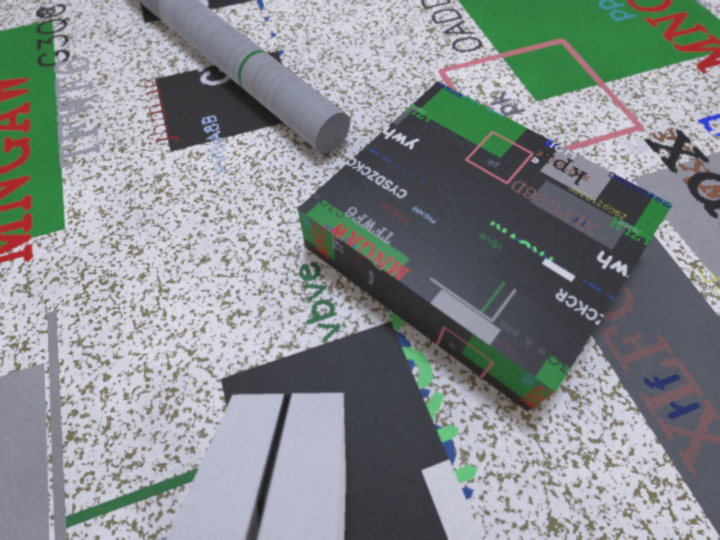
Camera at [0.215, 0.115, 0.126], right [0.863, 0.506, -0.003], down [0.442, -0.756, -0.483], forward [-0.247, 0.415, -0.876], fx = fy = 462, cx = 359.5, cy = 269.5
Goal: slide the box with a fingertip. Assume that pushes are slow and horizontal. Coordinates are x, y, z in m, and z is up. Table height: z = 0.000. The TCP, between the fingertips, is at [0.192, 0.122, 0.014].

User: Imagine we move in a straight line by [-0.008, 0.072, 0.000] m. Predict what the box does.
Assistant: It slides, and turns clockwise by about 25° (seen from above).

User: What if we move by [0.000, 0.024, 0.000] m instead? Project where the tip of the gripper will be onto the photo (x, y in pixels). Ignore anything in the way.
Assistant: [345, 349]
